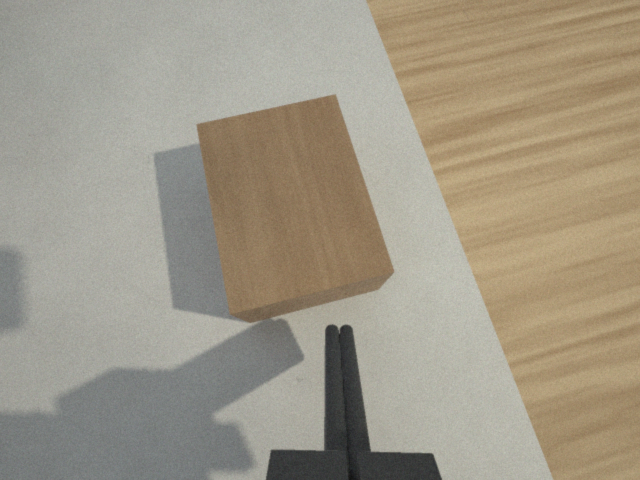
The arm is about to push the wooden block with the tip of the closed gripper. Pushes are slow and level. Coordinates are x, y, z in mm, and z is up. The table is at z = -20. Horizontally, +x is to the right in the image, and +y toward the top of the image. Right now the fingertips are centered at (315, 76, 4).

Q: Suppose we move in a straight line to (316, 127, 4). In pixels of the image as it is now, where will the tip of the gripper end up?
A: (339, 217)

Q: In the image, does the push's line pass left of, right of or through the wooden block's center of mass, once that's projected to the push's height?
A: Right of it

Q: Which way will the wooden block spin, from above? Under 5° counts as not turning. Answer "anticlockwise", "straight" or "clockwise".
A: anticlockwise
